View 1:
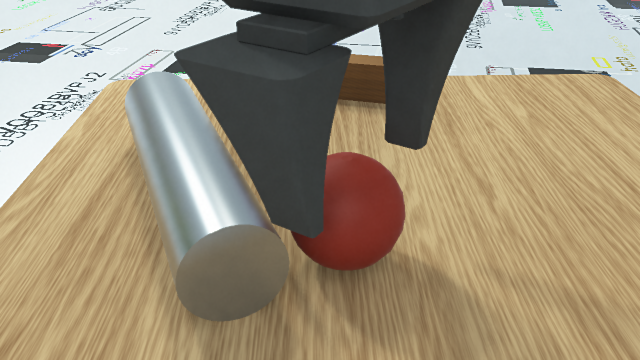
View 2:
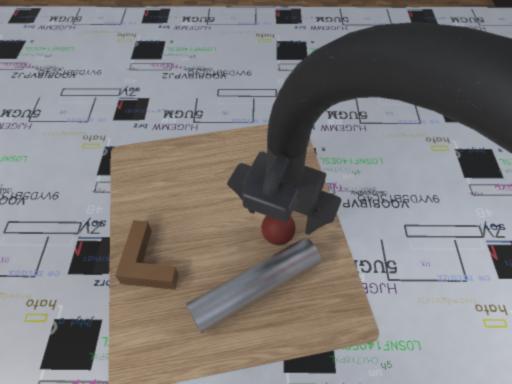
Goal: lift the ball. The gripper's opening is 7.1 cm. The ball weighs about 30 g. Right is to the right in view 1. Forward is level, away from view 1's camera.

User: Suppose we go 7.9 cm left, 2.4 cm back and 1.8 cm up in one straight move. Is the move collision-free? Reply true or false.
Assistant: true
